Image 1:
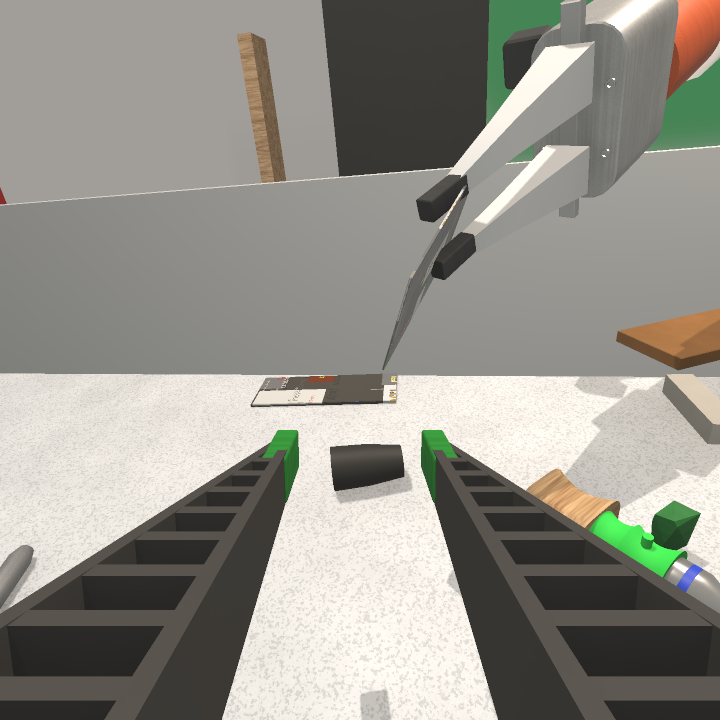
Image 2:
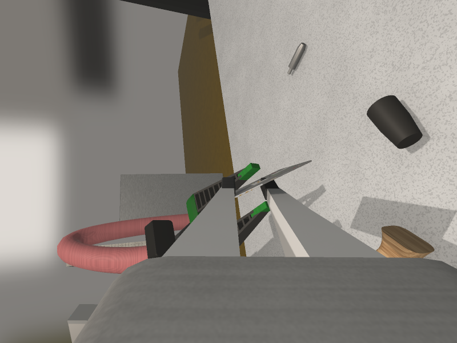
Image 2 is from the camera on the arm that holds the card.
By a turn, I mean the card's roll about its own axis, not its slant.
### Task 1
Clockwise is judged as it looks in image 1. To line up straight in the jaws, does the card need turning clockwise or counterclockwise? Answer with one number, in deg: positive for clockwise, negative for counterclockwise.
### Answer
-26
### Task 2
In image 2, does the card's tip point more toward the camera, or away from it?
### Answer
away
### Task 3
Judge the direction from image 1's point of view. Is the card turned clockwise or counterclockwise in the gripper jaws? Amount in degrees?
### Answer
clockwise, 26°
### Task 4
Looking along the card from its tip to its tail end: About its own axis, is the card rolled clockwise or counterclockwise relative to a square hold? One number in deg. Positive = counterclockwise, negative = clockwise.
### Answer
-26
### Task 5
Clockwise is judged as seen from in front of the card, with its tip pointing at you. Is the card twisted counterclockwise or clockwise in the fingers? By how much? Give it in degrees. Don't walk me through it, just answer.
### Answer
clockwise, 26°
